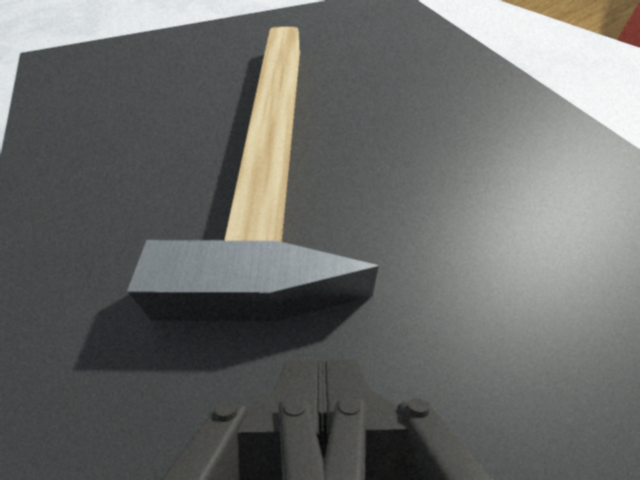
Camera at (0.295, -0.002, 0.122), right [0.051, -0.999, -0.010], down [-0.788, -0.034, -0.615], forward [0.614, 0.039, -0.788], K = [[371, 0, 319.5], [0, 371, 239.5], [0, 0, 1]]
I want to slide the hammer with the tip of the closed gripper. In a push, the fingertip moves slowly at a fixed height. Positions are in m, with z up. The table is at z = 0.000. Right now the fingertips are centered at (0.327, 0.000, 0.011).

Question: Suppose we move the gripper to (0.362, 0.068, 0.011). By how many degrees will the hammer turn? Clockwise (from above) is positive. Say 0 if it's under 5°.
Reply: 14
